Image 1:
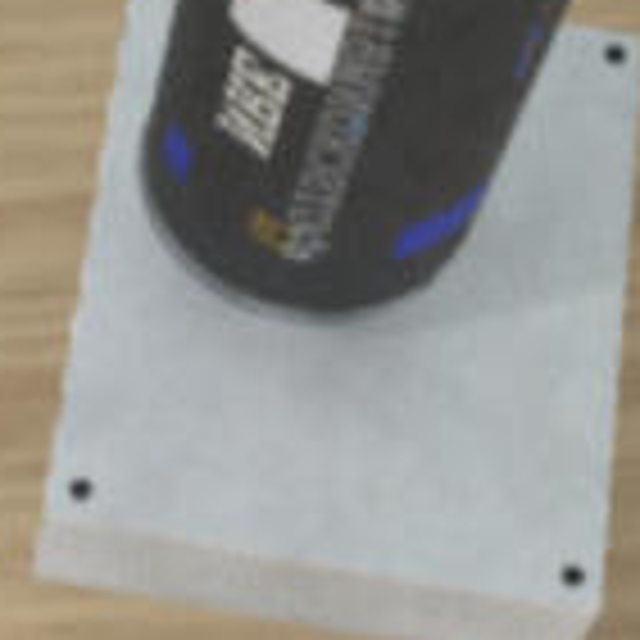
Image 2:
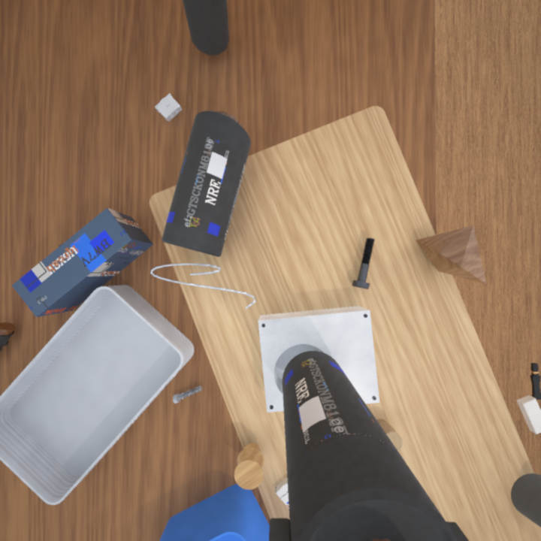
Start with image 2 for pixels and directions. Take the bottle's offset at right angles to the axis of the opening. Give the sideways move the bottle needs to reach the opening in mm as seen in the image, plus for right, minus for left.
-7 mm
